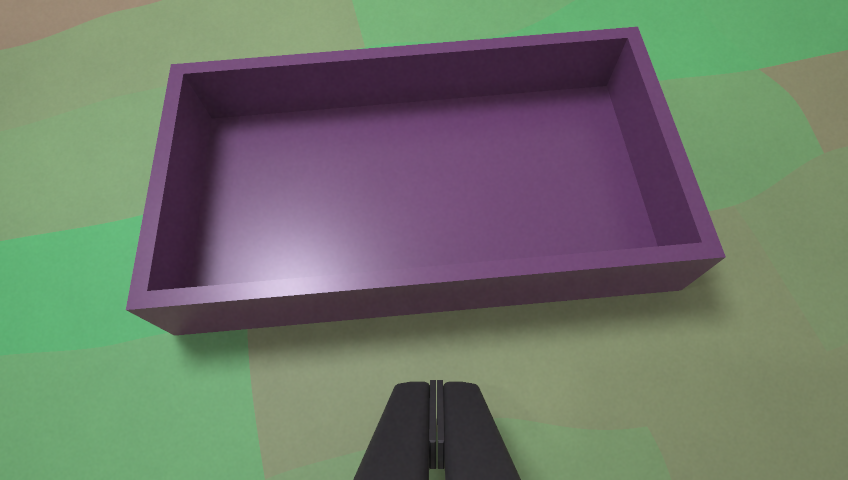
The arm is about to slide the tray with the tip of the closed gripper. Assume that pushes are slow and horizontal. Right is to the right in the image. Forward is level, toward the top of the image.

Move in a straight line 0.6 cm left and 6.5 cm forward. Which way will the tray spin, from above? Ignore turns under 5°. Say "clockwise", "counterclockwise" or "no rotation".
no rotation
